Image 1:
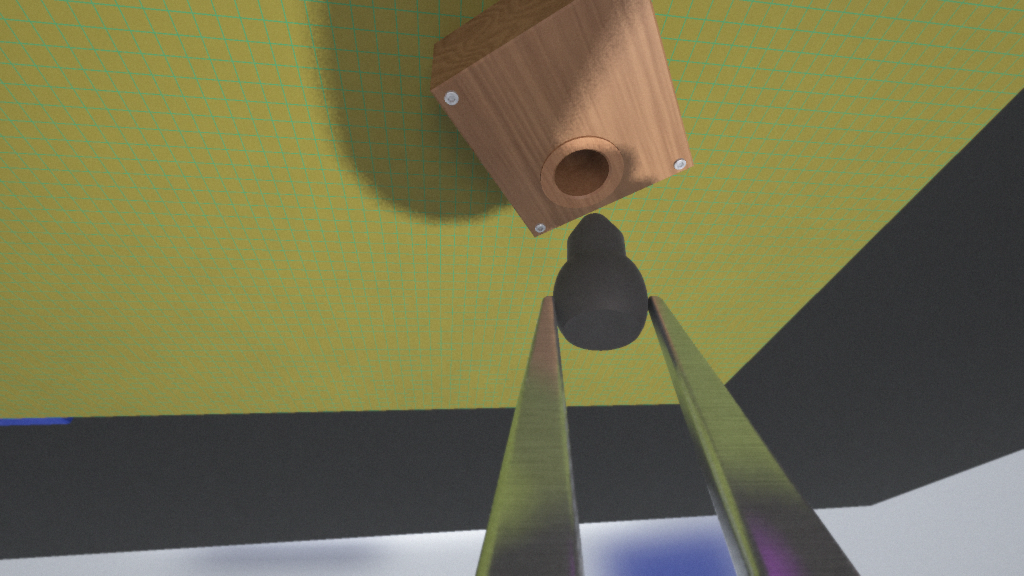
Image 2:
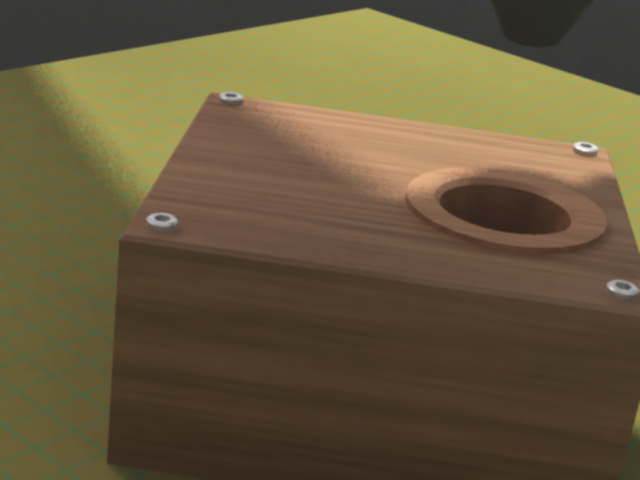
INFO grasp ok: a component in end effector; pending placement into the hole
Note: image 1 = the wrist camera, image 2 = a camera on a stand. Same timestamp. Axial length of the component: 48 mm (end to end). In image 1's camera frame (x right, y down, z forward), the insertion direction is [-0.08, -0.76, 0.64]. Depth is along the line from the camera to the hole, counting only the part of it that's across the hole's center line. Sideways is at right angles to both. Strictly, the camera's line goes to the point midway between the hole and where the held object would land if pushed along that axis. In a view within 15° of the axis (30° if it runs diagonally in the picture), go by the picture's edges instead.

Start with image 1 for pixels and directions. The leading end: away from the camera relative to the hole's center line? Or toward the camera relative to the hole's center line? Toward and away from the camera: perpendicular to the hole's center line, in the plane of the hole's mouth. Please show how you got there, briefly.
Image 1: leading end at (593, 223), hole at (582, 175)
Image 2: leading end at (532, 34), hole at (506, 204)
Let g be the gap along the axis, d the offset away from image 1's camera, and s the offset to the right in image 1
s ≈ -1.1 mm
In image 1 it looks 18.3 mm out along the axis: 0.61 g + 0.79 d = 18.3
In image 2 it looks 28.7 mm out along the axis: 0.93 g - 0.02 d + 0.36 s = 28.7
Solving: g = 31.3 mm, d = -1.0 mm
Answer: toward
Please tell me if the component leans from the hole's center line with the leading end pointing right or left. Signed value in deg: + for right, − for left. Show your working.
Leading end at (593, 223)
30 mm back along its center line: (598, 285)
If it were straight, that would be at (611, 282)
The difference has a component of 13.8 px left
At about 3.03 px/mm, that's 13.8 / 3.03 = 4.6 mm
Its tail end leans asin(4.6 / 30) = 9° that way, so its leading end points right
Answer: 9
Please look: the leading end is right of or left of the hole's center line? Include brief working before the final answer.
Leading end at (593, 223), hole at (582, 175)
Gap along the axis ≈ 31.2 mm
Pushed straight in, it lands at (579, 174)
Its miss has a component of 2.6 px left
Scale that way ≈ 2.41 px/mm
Offset = 2.6 / 2.41 = 1.1 mm
Answer: left
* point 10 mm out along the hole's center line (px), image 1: (586, 189)
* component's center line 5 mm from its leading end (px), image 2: (536, 6)
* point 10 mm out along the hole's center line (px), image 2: (516, 152)
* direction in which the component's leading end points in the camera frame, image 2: [-0.07, 0.84, 0.54]
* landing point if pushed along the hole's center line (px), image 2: (500, 205)
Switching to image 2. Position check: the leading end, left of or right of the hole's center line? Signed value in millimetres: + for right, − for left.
-1.0
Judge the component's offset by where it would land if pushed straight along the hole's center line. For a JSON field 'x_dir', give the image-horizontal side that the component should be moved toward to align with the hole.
right
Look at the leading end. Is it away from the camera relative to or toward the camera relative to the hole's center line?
toward
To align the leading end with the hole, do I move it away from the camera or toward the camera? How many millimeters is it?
away, 1.0 mm
